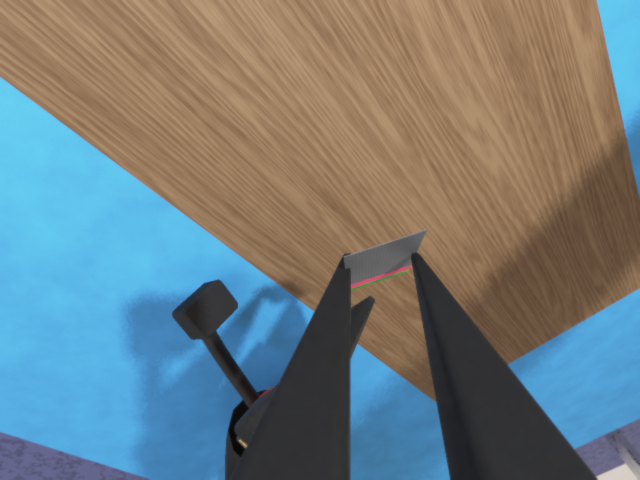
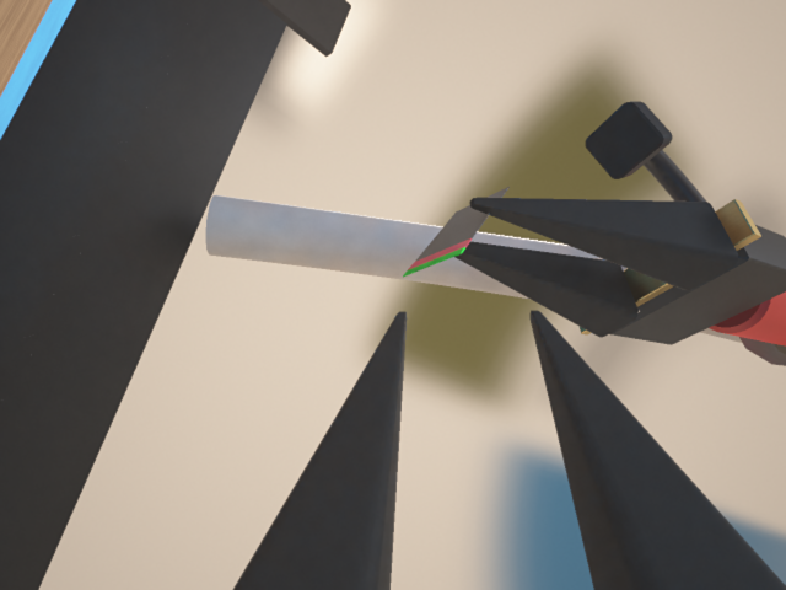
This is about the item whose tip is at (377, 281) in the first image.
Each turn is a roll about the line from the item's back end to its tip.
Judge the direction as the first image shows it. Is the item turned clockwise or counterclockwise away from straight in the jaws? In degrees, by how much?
counterclockwise, 18°

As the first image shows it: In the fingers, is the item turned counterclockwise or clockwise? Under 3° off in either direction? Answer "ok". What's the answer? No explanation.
counterclockwise

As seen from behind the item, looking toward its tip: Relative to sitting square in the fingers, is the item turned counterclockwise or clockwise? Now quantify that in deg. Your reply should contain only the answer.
counterclockwise, 18°

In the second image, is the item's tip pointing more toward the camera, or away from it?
toward
